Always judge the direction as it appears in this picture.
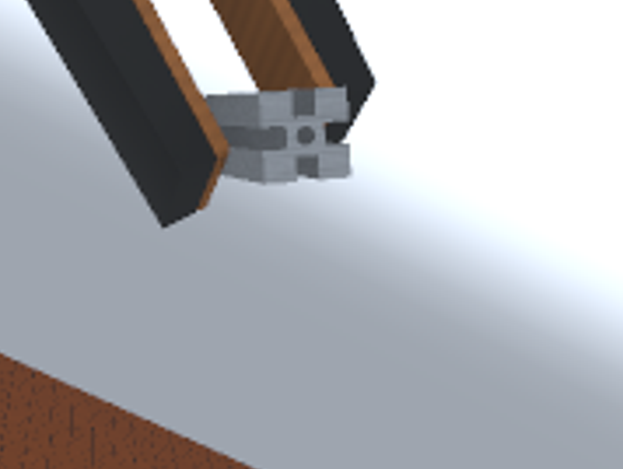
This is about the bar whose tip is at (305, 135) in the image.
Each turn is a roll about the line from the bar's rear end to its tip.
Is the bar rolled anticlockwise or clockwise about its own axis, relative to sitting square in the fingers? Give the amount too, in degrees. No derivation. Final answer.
clockwise, 19°
